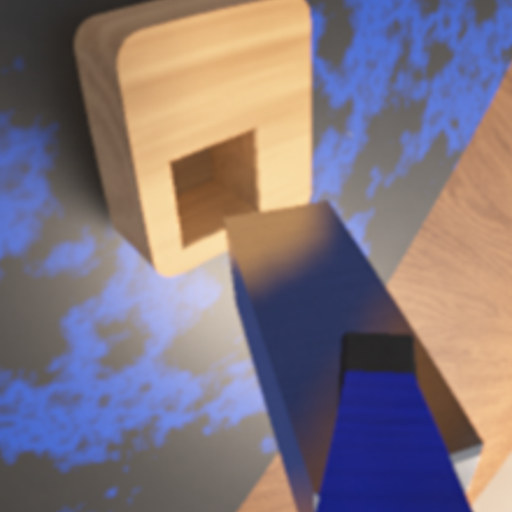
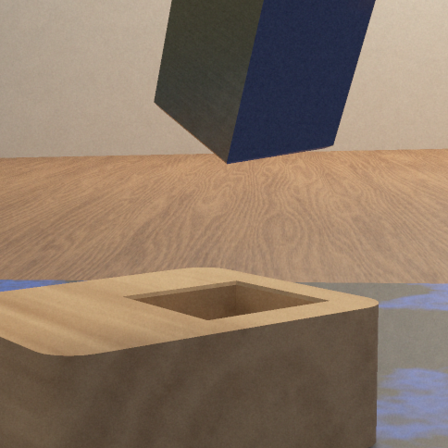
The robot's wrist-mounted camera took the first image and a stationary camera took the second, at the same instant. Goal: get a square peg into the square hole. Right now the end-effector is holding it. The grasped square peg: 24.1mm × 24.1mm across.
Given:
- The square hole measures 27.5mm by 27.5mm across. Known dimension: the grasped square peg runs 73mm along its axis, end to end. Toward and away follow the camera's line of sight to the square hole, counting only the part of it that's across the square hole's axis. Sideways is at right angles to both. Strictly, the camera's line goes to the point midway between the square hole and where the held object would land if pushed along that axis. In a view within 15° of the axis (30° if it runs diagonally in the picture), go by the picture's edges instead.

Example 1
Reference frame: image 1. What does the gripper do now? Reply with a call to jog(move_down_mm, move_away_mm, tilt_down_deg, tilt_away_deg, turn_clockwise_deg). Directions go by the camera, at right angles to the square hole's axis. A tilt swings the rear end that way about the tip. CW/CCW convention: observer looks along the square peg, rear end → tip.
jog(-4.5, 3.8, -17, 21, 0)
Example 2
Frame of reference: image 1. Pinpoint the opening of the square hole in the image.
(218, 188)
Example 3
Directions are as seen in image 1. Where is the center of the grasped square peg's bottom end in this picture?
(278, 251)
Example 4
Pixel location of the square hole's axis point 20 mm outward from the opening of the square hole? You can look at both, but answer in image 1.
(263, 218)
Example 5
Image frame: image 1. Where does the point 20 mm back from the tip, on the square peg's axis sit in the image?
(301, 302)
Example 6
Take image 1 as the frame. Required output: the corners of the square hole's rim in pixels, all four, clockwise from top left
(170, 162), (254, 129), (259, 210), (183, 247)
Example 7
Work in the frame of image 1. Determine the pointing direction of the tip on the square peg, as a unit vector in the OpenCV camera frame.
[-0.20, -0.54, 0.82]
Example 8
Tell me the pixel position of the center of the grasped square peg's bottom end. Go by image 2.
(241, 128)
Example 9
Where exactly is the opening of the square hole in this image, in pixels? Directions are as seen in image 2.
(223, 298)
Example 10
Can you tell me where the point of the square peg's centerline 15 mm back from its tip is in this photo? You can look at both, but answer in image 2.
(258, 52)
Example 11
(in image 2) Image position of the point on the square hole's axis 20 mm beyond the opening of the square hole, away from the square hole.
(222, 196)
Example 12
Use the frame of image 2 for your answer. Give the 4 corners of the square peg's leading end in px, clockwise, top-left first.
(160, 108), (253, 96), (324, 148), (226, 164)
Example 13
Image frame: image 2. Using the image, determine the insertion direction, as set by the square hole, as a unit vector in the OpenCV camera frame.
[0.03, 0.99, 0.17]
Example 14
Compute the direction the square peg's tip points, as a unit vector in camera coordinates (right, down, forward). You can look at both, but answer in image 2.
[-0.13, 0.82, 0.56]
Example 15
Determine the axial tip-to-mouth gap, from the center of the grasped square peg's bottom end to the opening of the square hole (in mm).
33
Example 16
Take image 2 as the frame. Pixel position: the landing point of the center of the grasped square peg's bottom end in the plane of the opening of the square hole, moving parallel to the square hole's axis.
(242, 303)
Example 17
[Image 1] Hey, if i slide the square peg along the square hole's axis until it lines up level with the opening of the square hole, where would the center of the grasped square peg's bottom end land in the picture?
(201, 196)
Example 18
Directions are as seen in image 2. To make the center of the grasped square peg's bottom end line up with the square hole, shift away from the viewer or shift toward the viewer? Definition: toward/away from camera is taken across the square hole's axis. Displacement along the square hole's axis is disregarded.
away
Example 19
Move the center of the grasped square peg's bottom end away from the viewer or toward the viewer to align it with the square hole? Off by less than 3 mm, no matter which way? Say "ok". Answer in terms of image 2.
away
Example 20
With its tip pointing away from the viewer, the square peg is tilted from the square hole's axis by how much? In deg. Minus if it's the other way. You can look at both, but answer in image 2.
24
